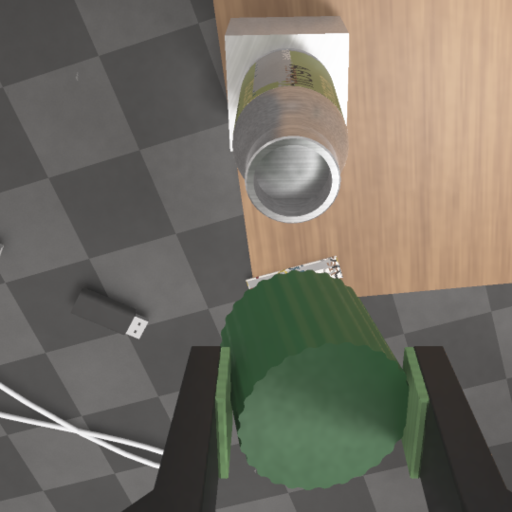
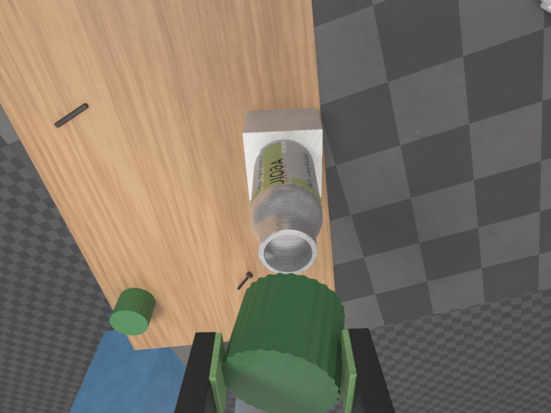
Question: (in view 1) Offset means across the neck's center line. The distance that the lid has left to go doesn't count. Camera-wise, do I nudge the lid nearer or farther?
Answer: nearer
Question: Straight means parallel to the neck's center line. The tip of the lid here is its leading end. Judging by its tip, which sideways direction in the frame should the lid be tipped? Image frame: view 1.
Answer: Right
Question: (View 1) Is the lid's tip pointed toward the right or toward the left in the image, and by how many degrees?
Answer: Toward the left, 11°
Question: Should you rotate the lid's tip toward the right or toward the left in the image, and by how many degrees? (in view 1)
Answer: Toward the right, 11°
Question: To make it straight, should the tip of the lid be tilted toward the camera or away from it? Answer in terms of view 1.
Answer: The tip should be tilted 2° toward the camera.
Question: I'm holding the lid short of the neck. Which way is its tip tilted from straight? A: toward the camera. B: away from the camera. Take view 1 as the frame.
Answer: B
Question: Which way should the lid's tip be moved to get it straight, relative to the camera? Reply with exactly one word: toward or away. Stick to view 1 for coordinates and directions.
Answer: toward
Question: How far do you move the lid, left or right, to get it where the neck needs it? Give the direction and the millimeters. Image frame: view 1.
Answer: 1.7 mm right
